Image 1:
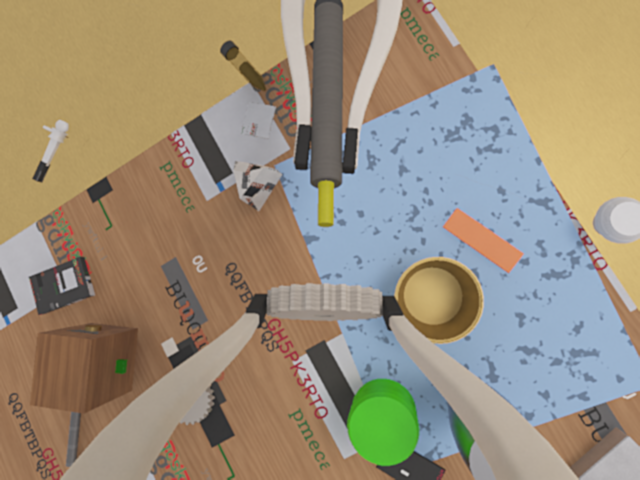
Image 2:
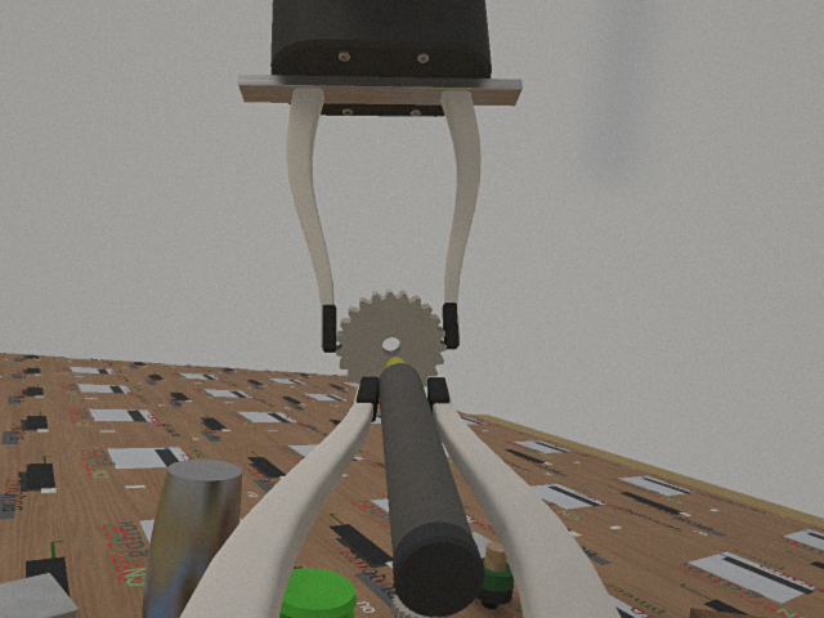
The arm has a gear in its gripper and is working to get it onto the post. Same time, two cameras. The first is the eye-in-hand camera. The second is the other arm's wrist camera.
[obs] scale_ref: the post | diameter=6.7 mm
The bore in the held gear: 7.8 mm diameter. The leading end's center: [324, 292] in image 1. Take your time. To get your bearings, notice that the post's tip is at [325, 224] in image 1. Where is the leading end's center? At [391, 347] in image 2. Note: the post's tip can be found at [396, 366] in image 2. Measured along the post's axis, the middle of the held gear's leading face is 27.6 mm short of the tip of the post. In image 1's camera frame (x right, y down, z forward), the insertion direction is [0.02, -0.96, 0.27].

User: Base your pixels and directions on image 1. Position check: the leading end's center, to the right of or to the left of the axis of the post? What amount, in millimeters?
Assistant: 0 mm
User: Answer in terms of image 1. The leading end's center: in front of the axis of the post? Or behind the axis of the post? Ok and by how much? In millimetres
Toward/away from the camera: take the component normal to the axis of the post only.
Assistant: 0 mm
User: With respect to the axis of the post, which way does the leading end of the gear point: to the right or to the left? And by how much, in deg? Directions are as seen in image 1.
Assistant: 0°
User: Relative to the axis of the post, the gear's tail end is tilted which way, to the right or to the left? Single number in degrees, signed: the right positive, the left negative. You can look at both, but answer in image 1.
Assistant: 0
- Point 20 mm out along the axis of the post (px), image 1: [324, 273]
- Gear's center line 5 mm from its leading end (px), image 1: [324, 305]
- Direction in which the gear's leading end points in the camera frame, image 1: [0.01, -0.96, 0.27]
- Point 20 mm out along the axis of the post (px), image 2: [392, 351]
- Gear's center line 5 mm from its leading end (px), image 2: [391, 343]
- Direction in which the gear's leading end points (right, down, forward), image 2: [0.09, 0.19, -0.98]
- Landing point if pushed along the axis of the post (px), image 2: [395, 367]
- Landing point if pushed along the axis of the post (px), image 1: [325, 225]
